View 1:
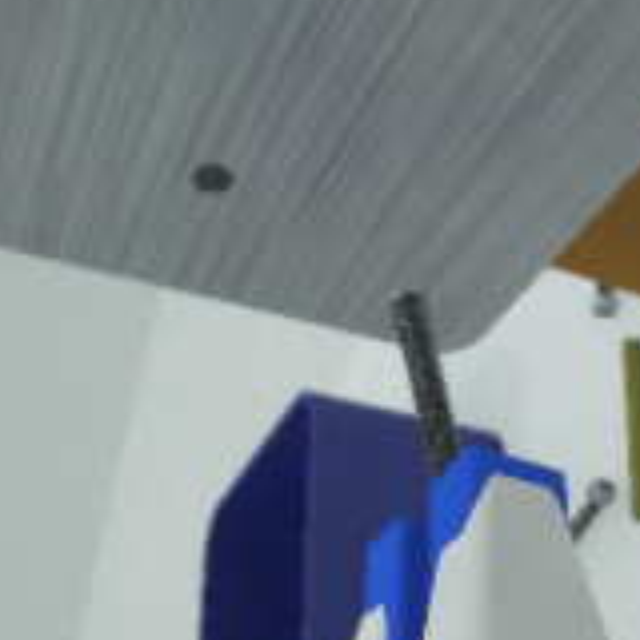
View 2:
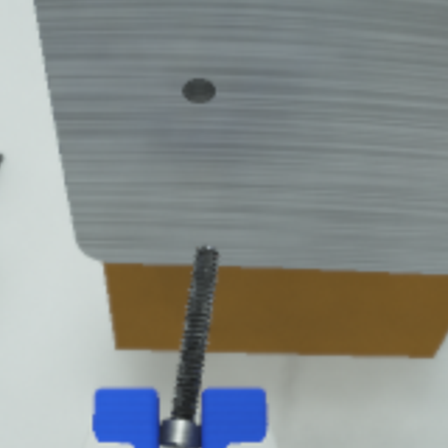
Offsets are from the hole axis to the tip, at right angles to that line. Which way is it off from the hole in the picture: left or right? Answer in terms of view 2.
Right

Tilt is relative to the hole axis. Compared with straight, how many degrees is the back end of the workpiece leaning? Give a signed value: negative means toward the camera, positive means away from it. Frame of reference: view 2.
+14.9°

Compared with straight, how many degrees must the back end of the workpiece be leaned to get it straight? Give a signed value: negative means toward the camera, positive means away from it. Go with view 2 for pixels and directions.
-14.9°

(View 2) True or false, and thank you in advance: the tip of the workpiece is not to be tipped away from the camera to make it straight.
False

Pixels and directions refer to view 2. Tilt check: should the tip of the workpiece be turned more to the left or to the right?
left

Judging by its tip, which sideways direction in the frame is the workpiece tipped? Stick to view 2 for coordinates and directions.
Right

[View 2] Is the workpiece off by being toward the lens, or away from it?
Away from the lens, 22.4 mm.

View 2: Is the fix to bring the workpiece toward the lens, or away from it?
Toward the lens, 22.4 mm.

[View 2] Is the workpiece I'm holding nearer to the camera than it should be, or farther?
It's farther than it should be.
